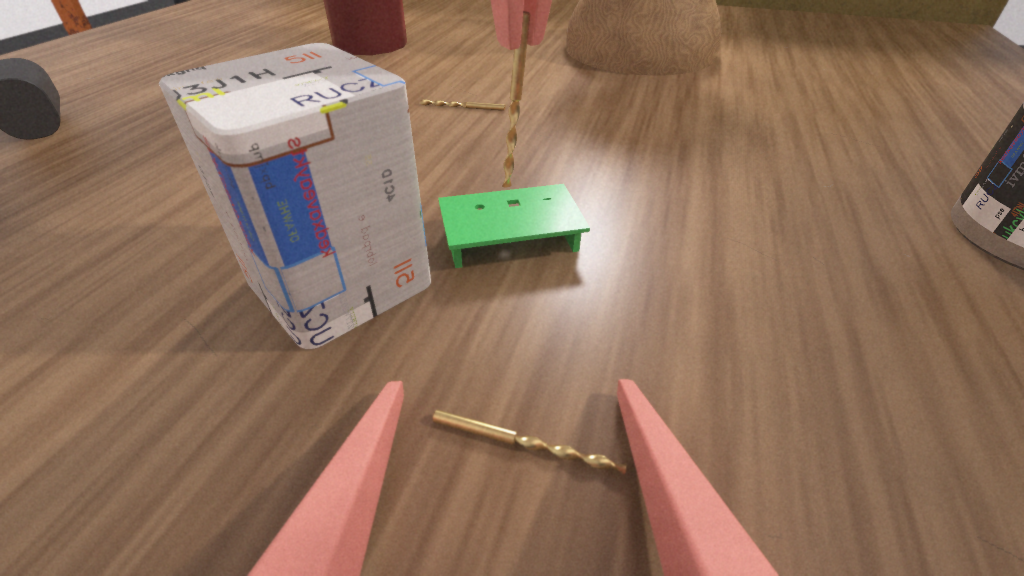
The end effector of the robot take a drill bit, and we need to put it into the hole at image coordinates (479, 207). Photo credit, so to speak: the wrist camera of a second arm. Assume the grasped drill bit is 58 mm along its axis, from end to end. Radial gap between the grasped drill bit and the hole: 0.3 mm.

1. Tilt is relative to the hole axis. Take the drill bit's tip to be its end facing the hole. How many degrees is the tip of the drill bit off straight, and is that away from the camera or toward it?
2.2°, toward the camera
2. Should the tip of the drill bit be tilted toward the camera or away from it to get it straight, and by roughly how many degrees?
Away from the camera, 2.2°
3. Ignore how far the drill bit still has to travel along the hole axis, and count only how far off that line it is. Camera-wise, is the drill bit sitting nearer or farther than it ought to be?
nearer
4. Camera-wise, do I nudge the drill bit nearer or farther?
farther
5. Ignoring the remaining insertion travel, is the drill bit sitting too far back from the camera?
No.
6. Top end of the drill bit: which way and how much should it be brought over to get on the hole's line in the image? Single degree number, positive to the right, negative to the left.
-5.3°
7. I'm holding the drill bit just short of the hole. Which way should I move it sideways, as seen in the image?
Left.
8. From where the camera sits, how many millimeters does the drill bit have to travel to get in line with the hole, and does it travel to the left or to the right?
11 mm, to the left
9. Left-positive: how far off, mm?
-11 mm
